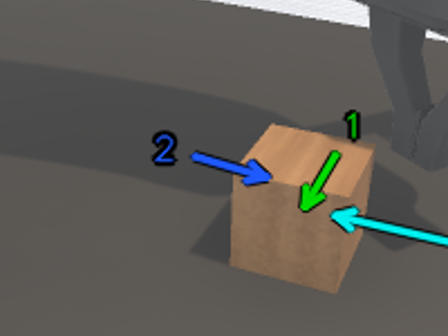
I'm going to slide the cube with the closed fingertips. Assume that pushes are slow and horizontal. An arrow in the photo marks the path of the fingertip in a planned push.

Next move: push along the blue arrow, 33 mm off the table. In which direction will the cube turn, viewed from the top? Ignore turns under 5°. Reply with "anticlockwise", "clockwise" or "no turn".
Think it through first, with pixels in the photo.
The push goes from (195, 156) to (266, 177).
In the photo, it goes mostly right.
The center of mass is at (302, 205). Projected to the push's height, it's at (305, 169).
The push's line passes below the center of mass.
Pushing right, below the center of mass, turns it counterclockwise.
Answer: anticlockwise
